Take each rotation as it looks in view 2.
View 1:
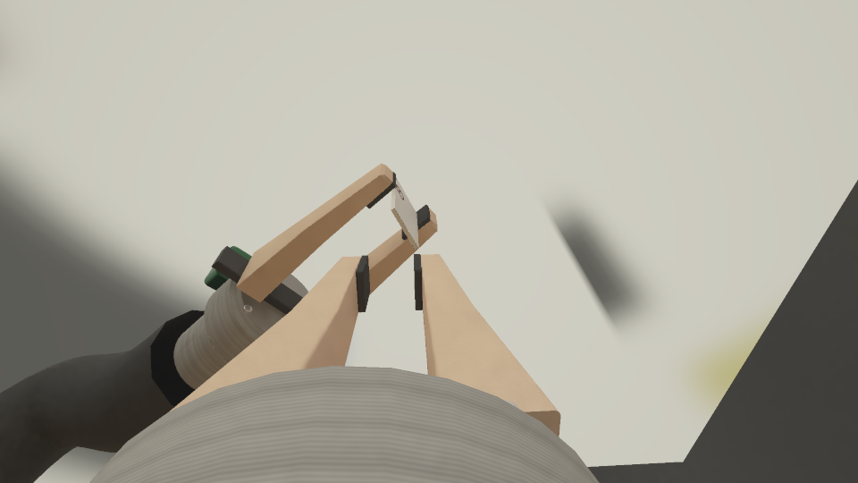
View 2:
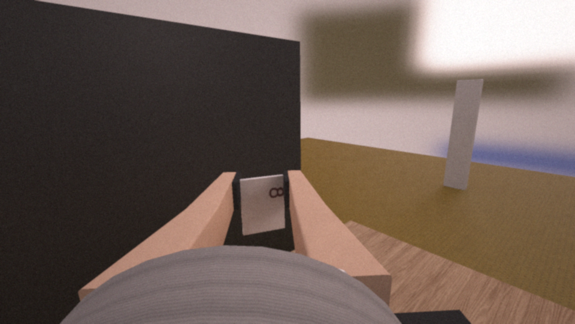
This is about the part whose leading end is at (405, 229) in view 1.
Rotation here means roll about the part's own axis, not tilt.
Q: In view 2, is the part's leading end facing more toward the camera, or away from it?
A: Away

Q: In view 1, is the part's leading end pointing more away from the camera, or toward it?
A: Toward

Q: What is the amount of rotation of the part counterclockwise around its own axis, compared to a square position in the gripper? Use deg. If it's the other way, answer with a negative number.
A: 16
